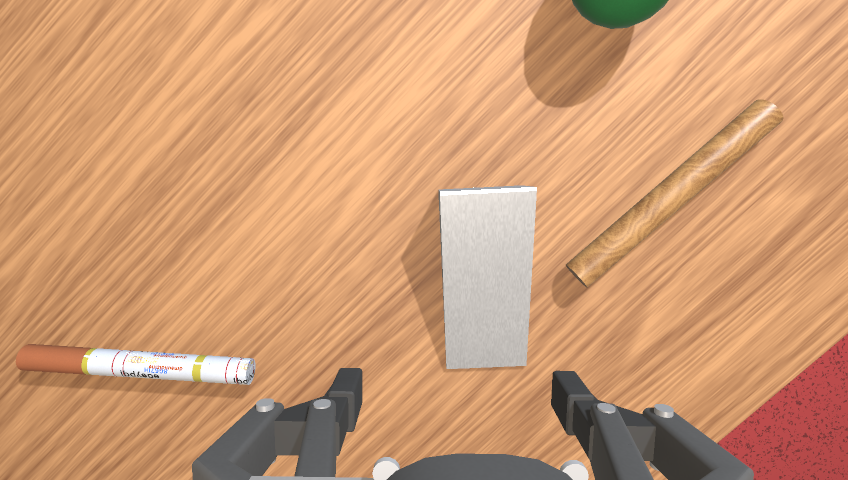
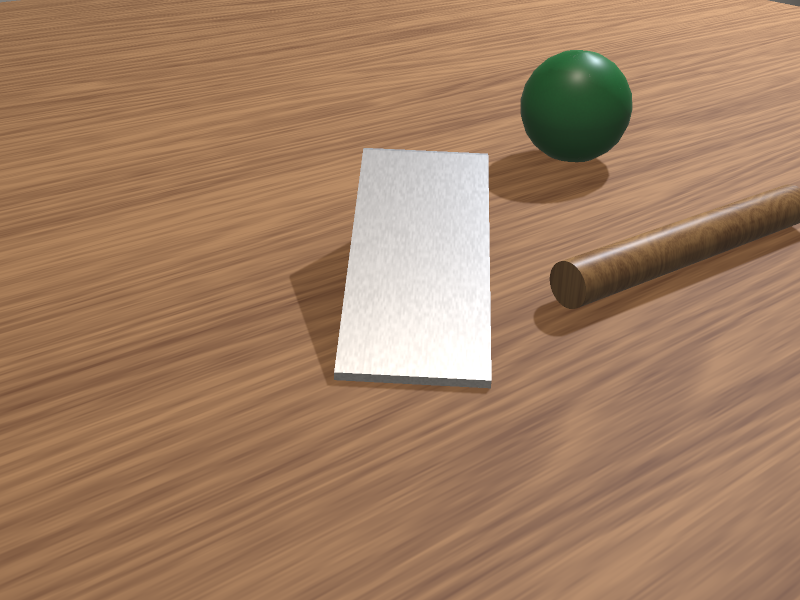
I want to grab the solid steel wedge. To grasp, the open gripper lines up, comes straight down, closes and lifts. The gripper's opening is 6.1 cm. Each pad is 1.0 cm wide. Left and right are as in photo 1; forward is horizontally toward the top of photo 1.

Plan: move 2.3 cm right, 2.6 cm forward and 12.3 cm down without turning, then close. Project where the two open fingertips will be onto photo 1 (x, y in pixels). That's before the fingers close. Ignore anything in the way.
(431, 248) and (537, 249)

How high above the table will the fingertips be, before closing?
1.7 cm

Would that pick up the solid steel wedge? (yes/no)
yes

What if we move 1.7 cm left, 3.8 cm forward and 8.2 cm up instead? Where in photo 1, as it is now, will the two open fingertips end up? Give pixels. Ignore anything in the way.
(148, 397) and (596, 403)

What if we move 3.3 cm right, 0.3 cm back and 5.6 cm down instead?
(454, 336) and (591, 337)

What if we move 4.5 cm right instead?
(500, 386) and (690, 389)

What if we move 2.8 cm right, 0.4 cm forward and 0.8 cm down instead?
(447, 363) and (627, 365)

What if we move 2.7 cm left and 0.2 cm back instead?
(280, 391) and (467, 394)

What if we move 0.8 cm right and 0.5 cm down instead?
(388, 379) and (571, 381)

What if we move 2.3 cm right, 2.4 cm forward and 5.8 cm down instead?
(432, 275) and (571, 276)
